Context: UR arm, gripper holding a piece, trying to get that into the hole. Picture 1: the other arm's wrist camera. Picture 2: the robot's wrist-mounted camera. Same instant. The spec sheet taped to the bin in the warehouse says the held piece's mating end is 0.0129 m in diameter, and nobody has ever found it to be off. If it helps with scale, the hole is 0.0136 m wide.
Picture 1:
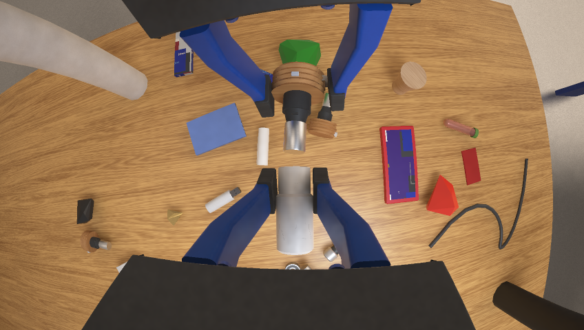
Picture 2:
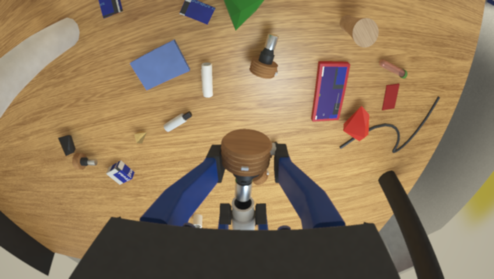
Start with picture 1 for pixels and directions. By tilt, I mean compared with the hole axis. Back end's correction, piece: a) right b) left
b
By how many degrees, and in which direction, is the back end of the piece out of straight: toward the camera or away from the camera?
5°, away from the camera
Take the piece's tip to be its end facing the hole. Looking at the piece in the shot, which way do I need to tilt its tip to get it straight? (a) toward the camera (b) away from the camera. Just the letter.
b
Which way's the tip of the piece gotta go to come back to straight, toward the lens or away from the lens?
Away
